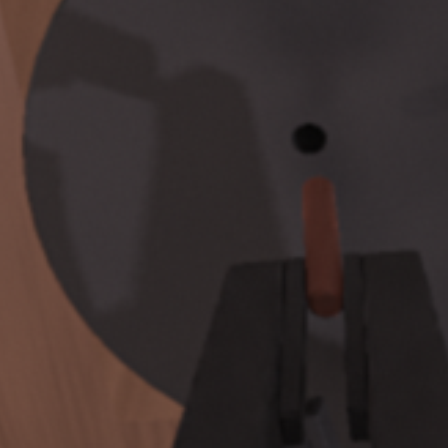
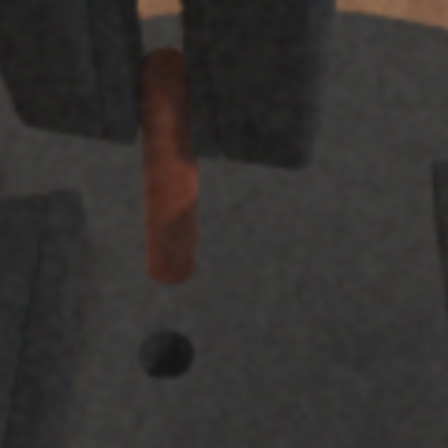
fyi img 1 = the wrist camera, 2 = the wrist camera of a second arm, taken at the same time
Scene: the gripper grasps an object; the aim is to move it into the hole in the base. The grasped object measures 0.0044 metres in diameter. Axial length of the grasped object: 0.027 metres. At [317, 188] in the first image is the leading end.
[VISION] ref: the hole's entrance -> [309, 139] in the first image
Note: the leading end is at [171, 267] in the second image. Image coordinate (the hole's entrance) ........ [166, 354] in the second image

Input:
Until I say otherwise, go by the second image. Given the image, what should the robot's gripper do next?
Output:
Swing the object's back end 2.7° to the left, pivoting on its leading end. Shift the object 1.3 mm to the left. Then guide it straight in.
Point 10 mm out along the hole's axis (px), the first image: [308, 171]
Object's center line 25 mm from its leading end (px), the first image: [326, 295]
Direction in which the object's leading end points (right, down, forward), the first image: [-0.05, -0.57, 0.82]
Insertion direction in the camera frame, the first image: [-0.01, -0.58, 0.81]
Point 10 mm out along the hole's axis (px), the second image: [159, 297]
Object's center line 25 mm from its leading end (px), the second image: [168, 79]
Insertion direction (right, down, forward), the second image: [0.00, 0.58, 0.82]
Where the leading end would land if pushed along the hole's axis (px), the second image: [180, 357]
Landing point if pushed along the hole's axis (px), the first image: [318, 138]
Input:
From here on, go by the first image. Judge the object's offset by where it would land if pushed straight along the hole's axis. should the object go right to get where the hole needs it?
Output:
no
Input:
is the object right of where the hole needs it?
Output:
yes
